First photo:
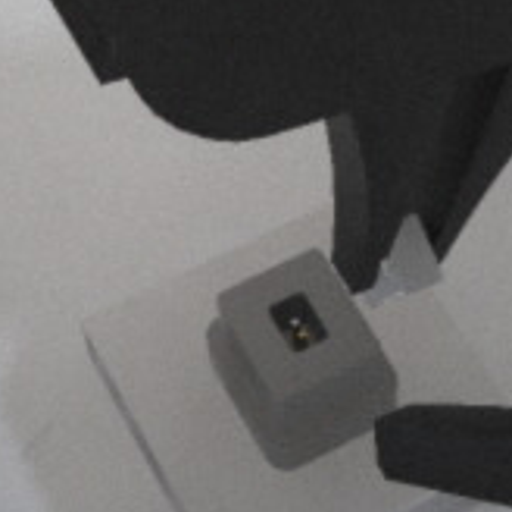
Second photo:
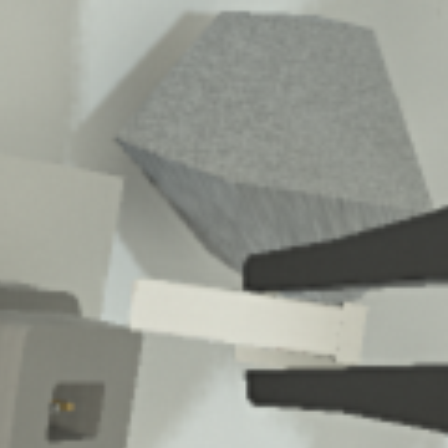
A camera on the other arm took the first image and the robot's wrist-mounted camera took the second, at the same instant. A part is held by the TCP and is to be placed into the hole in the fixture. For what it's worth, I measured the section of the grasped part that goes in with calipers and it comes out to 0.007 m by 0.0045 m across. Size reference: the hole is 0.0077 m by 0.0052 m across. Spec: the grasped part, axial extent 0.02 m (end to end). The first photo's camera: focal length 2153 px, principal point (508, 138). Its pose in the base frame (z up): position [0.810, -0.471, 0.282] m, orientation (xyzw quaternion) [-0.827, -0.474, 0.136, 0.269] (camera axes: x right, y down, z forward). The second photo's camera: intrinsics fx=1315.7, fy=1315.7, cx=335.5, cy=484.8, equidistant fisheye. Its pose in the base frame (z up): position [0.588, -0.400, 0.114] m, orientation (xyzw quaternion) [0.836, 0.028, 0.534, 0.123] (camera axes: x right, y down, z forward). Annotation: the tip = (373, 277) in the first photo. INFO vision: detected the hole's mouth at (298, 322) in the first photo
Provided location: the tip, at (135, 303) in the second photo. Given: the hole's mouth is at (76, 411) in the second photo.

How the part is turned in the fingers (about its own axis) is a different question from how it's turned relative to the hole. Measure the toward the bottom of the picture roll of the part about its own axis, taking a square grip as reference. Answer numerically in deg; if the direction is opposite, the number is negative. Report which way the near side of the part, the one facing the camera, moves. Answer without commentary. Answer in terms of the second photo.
3

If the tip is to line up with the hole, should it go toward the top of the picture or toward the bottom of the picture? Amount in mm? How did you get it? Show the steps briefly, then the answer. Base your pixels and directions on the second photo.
Tip at (135, 303), hole at (76, 411)
Gap along the axis ≈ 3.7 mm
Pushed straight in, it lands at (100, 296)
Its miss has a component of 117.9 px toward the top of the picture
Scale that way ≈ 11.36 px/mm
Offset = 117.9 / 11.36 = 10.4 mm
=> 10.4 mm down

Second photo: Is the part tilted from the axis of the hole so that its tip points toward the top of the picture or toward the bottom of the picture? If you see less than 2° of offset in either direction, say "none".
Down

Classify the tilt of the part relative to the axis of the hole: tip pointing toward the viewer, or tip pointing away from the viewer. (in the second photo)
Toward
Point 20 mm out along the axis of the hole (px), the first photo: (289, 236)
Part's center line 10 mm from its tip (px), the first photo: (392, 266)
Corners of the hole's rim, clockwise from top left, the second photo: (54, 383), (106, 381), (97, 438), (45, 443)
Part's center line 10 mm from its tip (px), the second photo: (249, 318)
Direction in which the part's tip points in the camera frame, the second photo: [-0.99, -0.14, -0.05]
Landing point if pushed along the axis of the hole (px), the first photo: (373, 292)

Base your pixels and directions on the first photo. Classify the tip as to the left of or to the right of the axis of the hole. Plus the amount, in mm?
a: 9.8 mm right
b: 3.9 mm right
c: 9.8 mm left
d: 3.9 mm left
a
